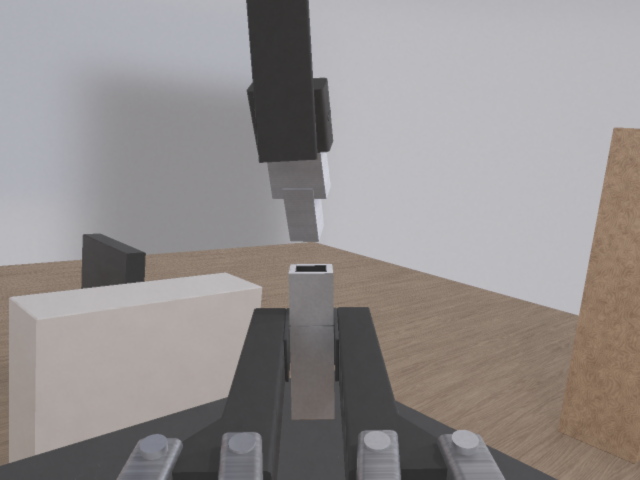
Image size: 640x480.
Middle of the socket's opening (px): (311, 268)
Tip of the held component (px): (307, 233)
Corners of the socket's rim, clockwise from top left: (296, 265), (326, 265), (326, 271), (295, 272)
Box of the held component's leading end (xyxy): [290, 225, 324, 242]
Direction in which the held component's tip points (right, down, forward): [0.10, 0.82, 0.57]

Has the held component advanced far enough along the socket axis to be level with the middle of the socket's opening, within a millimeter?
No
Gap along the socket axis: 8.9 mm
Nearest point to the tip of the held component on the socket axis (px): (310, 234)

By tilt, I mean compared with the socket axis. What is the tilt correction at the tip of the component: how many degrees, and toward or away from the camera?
25.2° toward the camera

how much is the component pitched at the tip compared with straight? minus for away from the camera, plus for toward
-25.2°

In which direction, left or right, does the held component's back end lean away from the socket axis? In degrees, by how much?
Left, 5.6 degrees

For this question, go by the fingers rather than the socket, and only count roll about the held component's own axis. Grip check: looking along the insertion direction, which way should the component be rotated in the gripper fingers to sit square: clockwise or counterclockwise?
Counterclockwise

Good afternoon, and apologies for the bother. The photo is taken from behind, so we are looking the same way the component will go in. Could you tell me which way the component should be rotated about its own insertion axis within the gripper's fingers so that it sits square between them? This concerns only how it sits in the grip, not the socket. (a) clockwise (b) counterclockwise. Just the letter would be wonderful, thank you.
b

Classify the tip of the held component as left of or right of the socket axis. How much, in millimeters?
Left, 0.8 mm

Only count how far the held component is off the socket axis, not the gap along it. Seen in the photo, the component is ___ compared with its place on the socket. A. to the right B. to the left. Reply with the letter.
B

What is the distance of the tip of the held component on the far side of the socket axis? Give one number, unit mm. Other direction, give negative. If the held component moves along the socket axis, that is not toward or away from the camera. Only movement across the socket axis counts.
1.7

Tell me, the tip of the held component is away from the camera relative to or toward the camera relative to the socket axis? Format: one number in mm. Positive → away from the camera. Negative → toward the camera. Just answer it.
1.7

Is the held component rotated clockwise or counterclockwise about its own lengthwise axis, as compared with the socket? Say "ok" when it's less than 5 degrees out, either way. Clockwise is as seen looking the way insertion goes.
Clockwise
